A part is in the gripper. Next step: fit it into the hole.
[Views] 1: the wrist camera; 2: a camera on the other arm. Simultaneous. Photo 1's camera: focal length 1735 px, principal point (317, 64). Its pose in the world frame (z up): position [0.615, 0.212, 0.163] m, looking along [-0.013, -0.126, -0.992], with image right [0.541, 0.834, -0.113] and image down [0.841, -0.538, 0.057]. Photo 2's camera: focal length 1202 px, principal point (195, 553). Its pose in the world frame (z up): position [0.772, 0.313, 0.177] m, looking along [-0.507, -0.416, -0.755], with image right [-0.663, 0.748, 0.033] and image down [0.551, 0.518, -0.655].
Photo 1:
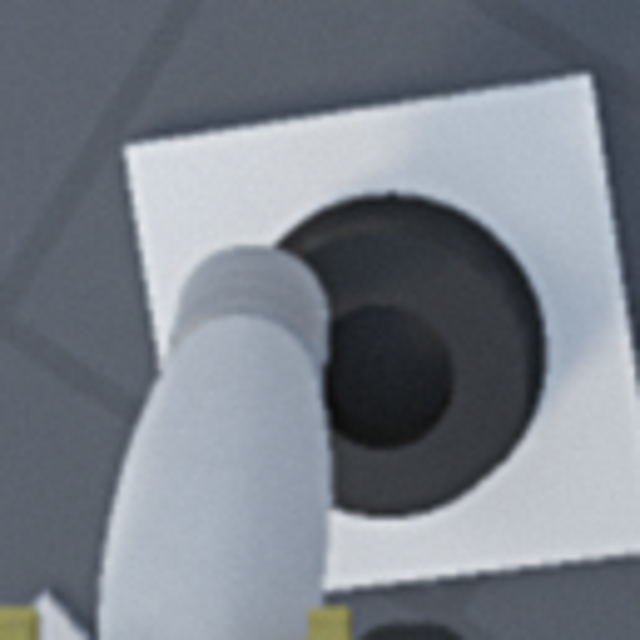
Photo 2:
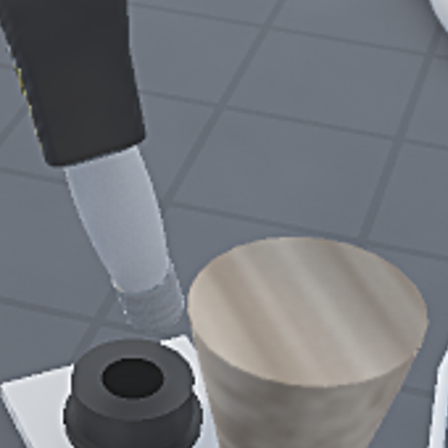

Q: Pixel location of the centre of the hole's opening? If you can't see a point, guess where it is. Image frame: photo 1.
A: (381, 377)

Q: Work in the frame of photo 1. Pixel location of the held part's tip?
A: (252, 308)

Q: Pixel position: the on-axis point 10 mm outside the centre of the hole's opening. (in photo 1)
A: (371, 406)

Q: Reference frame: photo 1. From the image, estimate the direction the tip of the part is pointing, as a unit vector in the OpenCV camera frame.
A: [0.03, -0.34, 0.94]

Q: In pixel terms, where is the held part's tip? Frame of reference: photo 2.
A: (155, 311)

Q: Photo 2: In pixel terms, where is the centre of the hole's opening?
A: (132, 378)

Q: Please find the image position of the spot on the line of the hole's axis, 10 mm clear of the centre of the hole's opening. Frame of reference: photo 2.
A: (132, 339)

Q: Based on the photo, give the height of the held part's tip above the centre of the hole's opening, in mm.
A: 8.0

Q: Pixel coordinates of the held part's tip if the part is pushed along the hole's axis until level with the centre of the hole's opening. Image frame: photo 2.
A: (155, 341)

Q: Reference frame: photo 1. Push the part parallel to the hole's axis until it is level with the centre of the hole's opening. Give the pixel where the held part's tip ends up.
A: (266, 290)

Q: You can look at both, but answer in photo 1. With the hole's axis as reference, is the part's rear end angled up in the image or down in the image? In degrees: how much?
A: 17 deg down

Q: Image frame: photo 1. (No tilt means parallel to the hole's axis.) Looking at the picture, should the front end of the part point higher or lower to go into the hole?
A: lower

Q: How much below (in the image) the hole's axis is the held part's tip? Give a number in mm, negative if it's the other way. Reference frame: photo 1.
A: -7.3

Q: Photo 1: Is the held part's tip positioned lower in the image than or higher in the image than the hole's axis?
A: higher

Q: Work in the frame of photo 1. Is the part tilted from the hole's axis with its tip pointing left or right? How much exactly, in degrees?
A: 4 deg left

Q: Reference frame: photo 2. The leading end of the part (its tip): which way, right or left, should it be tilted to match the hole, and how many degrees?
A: Left, 15°

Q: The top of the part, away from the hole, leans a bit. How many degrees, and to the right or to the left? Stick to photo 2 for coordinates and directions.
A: 15° to the left
